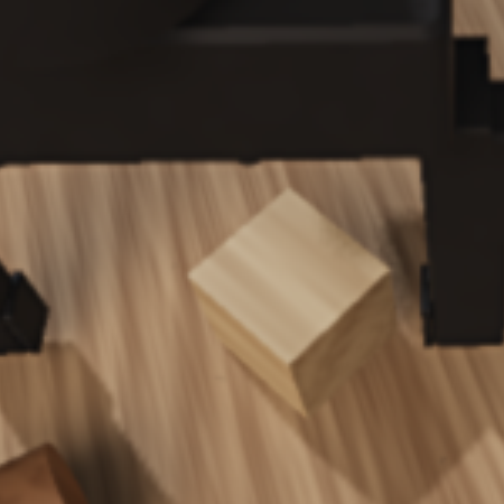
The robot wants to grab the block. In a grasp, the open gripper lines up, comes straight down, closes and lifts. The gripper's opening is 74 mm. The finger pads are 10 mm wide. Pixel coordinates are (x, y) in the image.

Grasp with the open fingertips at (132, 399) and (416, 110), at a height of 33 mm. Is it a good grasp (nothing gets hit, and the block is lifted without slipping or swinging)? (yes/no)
no
